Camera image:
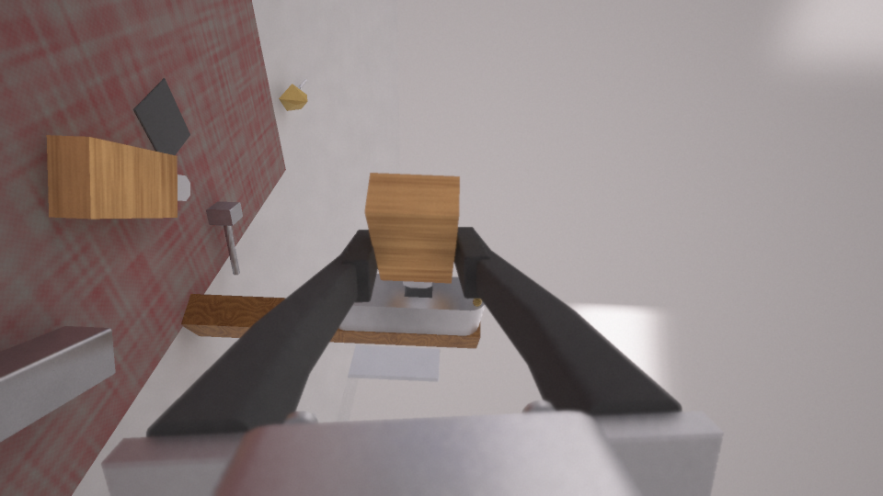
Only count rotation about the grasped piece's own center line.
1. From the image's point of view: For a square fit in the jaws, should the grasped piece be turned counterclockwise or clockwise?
Counterclockwise
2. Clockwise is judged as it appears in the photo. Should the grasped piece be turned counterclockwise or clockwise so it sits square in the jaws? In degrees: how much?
Counterclockwise, 5°
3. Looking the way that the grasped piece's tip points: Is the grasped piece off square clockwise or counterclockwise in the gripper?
Clockwise
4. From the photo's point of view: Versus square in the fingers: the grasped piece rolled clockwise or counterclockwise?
Clockwise
